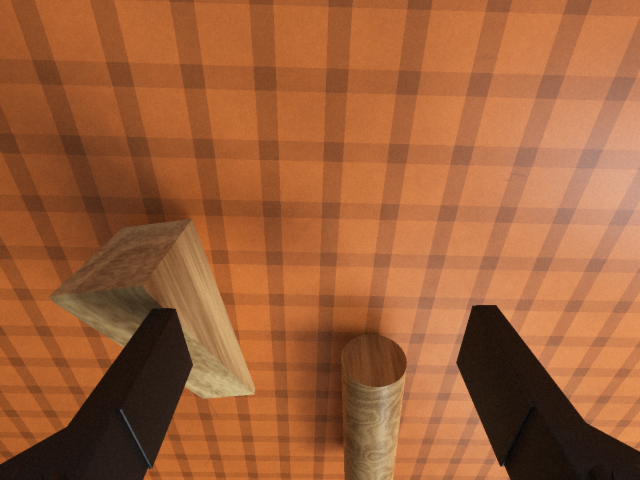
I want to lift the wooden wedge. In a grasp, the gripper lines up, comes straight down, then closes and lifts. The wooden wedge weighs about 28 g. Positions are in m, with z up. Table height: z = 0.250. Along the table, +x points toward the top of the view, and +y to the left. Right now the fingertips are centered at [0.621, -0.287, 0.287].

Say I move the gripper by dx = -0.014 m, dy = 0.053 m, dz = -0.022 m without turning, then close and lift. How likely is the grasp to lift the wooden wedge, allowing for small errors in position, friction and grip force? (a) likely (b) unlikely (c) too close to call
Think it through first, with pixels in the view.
Open fingertips: [66, 319] and [281, 317]
Their height above the table: 0.015 m
Way in: clear.
The fingers overlap it by 0.016 m from their tips.
Width at the pads: 0.027 m
Once gripped, the pads press on it head-on.
Weight: about 28 g
Center of mass: [177, 319], 0.003 m horizontally from the middle of where it's gripped
The pads can hold that.
Answer: a
